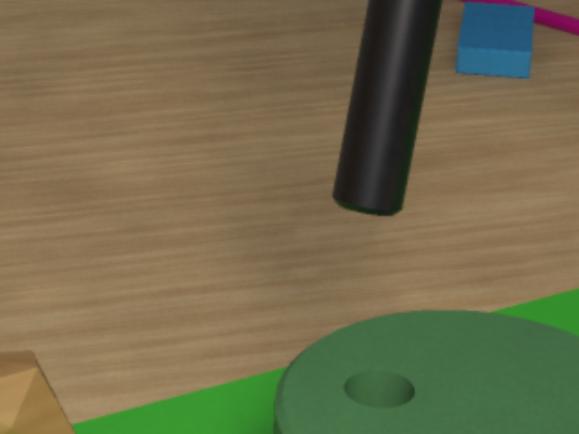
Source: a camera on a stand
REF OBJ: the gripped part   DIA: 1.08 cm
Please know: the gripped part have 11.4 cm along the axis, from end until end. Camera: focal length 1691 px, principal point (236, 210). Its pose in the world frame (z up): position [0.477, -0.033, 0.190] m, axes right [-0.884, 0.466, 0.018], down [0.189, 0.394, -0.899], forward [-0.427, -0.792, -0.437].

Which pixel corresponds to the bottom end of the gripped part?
(365, 209)
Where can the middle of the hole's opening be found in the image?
(379, 389)
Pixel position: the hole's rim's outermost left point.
(343, 386)
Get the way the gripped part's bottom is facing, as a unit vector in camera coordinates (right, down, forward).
[-0.17, 0.97, 0.15]
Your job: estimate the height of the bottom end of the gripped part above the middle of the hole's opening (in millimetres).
31
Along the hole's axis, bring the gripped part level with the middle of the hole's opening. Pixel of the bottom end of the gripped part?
(355, 386)
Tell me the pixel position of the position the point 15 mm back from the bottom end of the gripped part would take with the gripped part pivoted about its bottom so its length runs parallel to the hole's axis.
(371, 117)
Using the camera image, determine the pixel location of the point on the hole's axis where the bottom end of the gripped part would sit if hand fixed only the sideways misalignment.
(390, 211)
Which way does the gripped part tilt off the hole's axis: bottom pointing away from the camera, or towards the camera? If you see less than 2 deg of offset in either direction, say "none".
Towards
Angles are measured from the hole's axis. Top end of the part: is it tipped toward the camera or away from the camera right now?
away
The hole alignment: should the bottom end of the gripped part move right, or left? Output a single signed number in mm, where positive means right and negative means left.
+4
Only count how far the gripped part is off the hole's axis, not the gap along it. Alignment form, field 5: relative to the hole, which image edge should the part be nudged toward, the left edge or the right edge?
Right edge
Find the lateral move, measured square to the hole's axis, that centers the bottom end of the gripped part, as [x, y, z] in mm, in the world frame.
[-3.0, 2.3, 0.0]
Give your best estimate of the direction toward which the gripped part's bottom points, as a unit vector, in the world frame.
[0.27, 0.18, -0.94]
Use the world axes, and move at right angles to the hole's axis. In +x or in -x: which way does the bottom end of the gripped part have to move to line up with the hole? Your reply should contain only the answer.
-x
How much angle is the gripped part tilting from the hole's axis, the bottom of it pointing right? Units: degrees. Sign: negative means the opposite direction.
-7
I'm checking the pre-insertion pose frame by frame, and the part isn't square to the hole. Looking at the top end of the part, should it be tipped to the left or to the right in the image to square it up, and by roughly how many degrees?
To the left, about 7°
